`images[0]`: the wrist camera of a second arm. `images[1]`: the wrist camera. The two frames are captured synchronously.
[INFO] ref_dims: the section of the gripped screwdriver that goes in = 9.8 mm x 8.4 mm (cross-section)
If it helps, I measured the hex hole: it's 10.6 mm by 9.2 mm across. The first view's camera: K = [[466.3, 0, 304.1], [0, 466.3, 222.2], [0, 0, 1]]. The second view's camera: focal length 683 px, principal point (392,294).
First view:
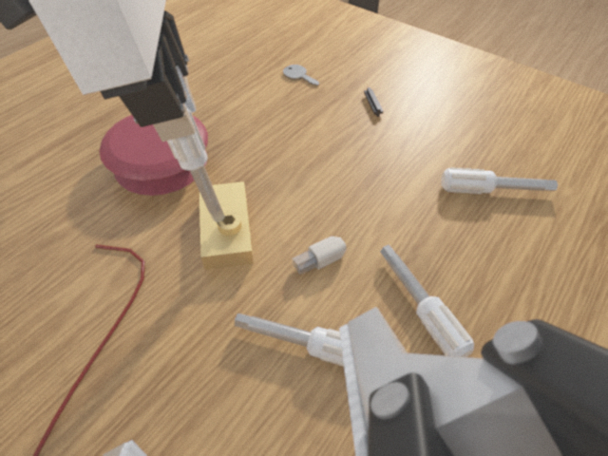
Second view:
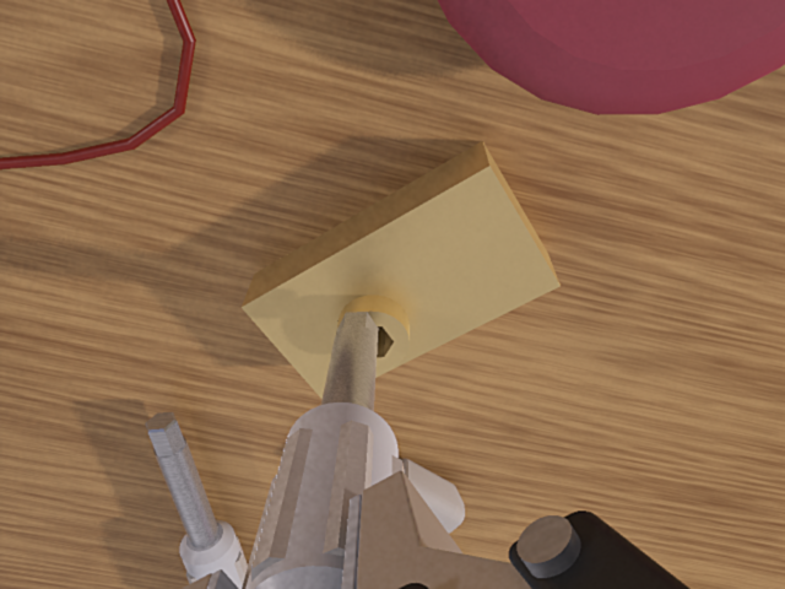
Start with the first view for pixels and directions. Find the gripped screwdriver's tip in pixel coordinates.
(218,218)
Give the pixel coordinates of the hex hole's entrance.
(228,219)
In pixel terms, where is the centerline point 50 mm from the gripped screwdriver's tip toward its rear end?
(195,165)
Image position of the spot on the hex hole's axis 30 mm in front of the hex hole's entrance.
(223,192)
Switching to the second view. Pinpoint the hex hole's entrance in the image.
(372,342)
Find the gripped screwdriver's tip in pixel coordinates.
(357,327)
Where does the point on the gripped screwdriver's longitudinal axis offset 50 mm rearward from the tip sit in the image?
(343,440)
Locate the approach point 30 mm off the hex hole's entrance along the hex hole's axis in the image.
(366,426)
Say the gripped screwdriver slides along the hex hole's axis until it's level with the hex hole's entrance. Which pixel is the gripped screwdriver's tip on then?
(358,321)
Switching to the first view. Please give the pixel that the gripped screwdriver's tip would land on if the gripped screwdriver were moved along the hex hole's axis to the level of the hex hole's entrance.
(219,220)
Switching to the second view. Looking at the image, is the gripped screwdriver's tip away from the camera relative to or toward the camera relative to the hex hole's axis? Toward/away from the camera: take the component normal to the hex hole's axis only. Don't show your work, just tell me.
toward
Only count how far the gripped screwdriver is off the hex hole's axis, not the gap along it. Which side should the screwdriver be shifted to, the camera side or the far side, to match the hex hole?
The far side, 6 mm.
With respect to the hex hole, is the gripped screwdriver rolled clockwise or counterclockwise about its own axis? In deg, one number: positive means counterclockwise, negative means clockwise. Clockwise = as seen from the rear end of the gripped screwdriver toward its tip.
0
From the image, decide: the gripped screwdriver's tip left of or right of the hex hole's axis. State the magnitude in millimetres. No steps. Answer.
left, 4 mm
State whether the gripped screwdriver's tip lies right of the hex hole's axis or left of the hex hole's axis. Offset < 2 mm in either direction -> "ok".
left
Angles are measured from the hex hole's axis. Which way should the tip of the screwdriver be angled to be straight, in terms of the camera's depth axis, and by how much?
Toward the camera, 12°
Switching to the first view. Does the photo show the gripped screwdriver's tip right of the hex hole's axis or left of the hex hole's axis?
left
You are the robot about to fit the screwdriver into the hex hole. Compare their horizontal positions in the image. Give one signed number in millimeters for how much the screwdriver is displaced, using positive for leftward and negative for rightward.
+7 mm
